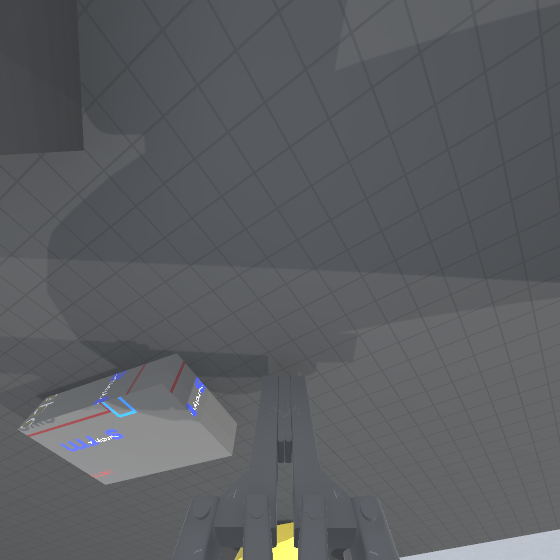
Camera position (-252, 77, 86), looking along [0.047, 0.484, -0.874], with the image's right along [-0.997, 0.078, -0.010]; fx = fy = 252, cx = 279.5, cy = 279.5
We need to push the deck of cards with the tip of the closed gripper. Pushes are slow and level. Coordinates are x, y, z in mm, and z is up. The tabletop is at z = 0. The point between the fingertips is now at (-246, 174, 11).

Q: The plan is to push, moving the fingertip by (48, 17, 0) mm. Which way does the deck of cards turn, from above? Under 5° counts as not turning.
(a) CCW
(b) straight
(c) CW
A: b
